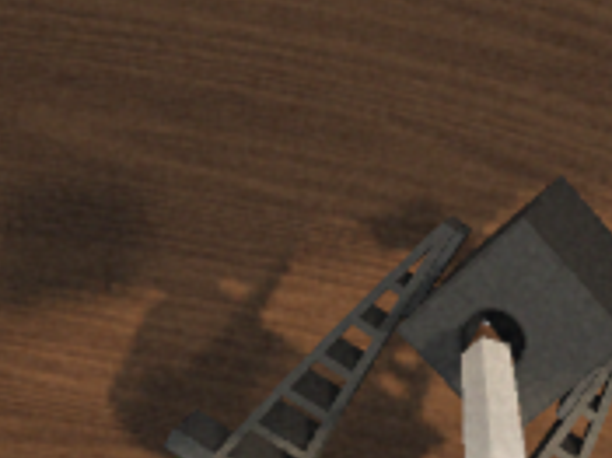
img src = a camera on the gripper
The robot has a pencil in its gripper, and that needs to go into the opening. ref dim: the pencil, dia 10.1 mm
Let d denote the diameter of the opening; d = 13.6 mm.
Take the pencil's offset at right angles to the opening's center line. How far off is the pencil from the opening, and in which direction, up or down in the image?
4.8 mm up
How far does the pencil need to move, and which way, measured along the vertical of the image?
4.8 mm toward the bottom
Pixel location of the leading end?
[484, 322]
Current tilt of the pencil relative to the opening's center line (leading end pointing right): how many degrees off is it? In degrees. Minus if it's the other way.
-11
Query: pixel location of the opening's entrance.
[491, 342]
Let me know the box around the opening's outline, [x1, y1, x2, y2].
[459, 310, 523, 373]
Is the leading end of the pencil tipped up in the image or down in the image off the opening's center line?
Up
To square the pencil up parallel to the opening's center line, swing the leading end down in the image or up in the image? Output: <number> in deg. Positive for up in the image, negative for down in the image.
-5
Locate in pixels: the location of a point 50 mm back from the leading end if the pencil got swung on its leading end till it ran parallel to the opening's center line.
[429, 403]
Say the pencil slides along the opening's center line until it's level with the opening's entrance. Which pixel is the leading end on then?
[486, 319]
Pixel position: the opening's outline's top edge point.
[489, 310]
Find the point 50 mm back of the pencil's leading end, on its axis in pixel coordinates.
[493, 425]
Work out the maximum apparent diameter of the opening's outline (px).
65 px
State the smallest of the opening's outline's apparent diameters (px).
62 px
